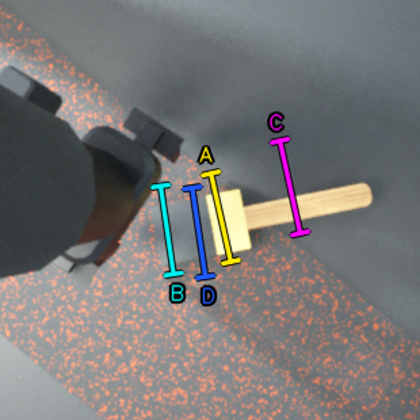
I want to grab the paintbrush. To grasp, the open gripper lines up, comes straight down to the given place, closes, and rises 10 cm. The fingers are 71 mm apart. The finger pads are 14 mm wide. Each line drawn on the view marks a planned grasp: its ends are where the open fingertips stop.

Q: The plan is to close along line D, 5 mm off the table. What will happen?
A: It's held firmly, and lifts cleanly.
